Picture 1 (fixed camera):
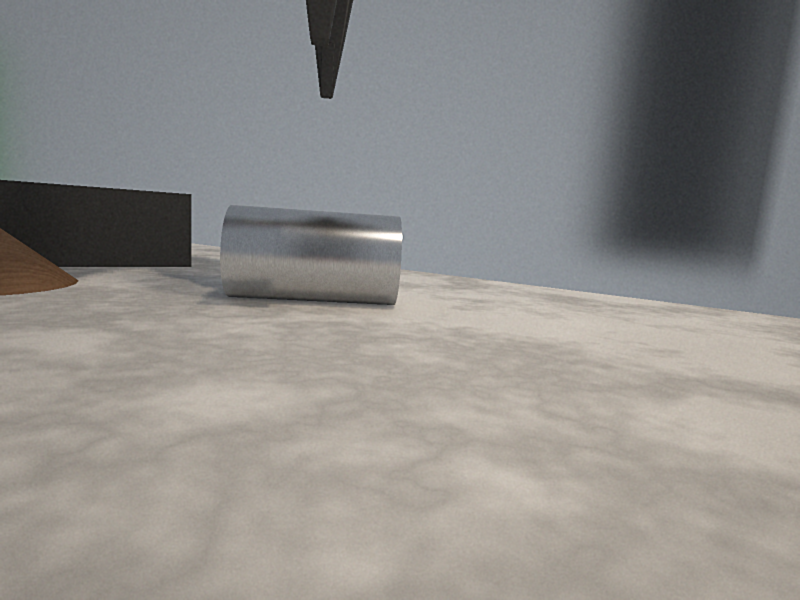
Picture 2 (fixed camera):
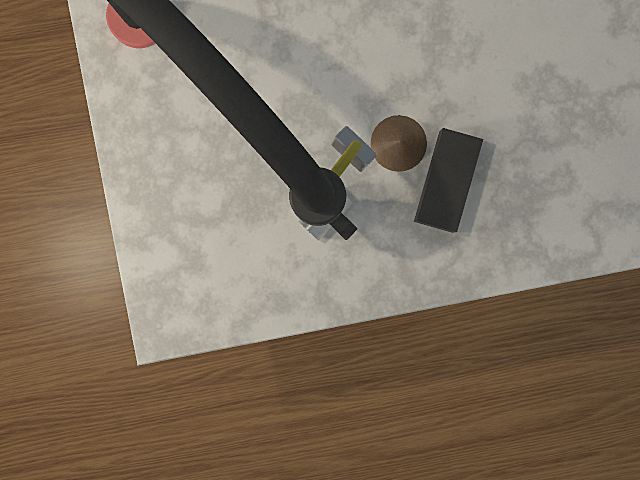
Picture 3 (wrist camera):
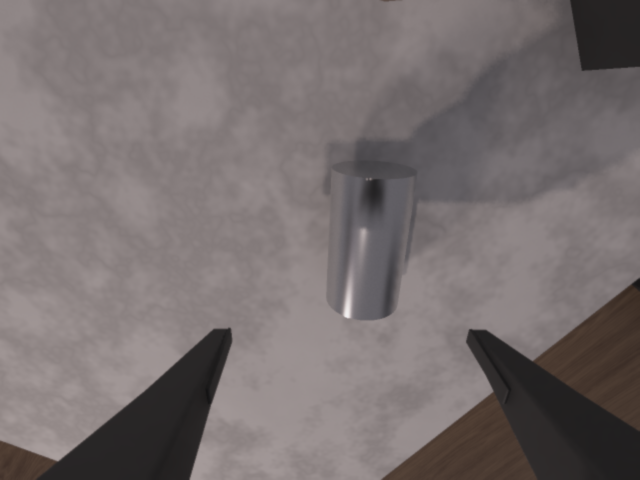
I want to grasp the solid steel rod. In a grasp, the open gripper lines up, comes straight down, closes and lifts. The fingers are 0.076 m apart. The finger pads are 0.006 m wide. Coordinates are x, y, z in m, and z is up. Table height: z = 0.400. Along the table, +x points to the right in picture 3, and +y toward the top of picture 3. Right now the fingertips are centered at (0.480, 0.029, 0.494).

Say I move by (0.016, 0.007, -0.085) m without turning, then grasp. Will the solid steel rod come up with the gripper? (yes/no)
yes

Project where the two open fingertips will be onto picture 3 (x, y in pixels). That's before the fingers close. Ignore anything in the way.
(296, 219) and (434, 220)

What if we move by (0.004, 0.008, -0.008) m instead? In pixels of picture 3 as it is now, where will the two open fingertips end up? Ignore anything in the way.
(247, 299) and (473, 300)

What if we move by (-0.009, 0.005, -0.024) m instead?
(220, 280) and (419, 282)

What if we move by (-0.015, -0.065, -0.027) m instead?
(229, 405) and (388, 405)
